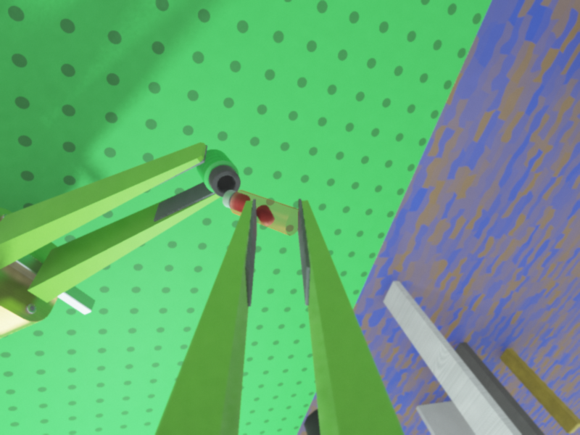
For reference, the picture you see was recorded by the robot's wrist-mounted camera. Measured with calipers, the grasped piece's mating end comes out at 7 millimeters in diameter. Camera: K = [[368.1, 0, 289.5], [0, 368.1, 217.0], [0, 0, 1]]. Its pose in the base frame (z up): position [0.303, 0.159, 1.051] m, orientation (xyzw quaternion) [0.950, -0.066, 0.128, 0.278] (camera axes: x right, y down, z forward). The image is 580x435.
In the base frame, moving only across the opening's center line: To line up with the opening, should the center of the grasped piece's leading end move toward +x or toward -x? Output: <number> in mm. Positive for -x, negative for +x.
-1.5

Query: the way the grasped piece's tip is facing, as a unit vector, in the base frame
[-0.61, 0.01, -0.79]

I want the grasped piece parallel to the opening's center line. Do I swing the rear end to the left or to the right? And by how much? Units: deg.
29° left

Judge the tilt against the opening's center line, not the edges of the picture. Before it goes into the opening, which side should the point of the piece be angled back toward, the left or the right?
It should be angled back toward the right.

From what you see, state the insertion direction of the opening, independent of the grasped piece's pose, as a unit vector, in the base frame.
[-0.14, -0.03, -0.99]

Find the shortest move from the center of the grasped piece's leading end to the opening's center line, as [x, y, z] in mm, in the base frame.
[1.5, 2.9, -0.3]

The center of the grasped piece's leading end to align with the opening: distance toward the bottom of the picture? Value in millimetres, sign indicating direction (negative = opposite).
-3.0

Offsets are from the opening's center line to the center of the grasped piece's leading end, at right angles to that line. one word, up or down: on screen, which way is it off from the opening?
down

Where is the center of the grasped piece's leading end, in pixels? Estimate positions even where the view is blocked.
x=228, y=198

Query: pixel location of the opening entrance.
x=226, y=184

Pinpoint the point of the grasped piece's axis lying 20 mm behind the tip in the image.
x=268, y=212

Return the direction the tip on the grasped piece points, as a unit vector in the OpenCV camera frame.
[-0.80, -0.29, 0.52]

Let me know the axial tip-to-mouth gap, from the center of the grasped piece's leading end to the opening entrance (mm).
6.4

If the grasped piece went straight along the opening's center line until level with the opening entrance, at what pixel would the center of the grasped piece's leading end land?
x=224, y=191
